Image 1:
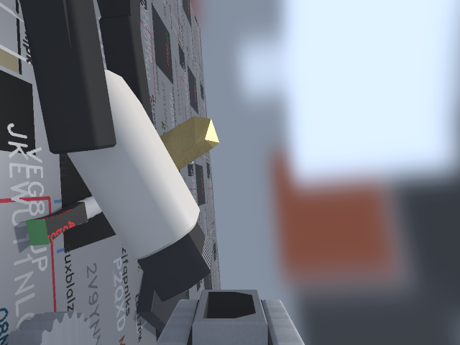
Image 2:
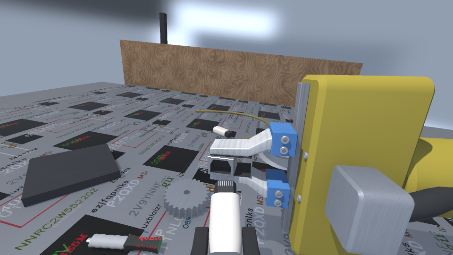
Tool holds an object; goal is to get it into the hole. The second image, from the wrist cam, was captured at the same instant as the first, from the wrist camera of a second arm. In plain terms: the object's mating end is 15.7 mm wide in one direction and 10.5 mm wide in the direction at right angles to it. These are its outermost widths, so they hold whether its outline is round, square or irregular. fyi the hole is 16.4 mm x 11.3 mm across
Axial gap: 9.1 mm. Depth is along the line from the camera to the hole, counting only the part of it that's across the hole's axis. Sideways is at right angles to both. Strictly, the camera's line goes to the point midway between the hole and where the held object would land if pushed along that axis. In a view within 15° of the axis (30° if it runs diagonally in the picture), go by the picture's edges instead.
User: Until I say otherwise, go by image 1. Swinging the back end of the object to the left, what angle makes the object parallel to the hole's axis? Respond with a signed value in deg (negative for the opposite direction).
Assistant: -28
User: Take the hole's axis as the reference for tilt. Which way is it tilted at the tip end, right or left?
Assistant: right
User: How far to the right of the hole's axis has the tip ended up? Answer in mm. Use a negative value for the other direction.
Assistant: -8.9
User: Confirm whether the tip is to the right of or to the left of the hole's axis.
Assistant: Left
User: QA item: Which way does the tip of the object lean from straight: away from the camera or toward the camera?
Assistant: The tip leans 11° away from the camera.
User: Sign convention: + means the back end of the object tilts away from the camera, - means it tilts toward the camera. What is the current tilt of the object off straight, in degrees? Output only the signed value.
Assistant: -11
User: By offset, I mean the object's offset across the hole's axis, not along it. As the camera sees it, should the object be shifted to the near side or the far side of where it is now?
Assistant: the far side
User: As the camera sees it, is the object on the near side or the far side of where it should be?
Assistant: the near side
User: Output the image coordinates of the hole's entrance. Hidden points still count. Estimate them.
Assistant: (229, 303)
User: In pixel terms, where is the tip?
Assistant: (191, 271)
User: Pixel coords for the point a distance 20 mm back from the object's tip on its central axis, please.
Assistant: (145, 191)
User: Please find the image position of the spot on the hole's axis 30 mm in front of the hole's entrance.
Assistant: (229, 177)
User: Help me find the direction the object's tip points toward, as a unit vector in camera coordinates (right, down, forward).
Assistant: [0.46, 0.88, 0.14]
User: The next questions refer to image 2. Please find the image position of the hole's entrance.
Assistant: (220, 166)
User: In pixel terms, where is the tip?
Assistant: (225, 184)
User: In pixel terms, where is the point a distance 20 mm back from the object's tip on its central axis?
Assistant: (225, 212)
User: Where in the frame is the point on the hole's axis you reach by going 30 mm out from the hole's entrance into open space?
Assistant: (208, 189)
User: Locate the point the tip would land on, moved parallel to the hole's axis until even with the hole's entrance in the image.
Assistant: (227, 177)
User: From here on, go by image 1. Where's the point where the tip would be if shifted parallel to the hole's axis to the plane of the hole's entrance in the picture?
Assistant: (190, 314)
